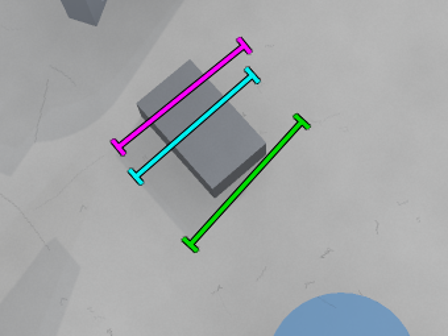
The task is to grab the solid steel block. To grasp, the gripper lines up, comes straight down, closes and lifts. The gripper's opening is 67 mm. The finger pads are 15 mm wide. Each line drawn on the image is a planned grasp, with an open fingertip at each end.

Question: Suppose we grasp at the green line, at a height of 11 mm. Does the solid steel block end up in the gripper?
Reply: No
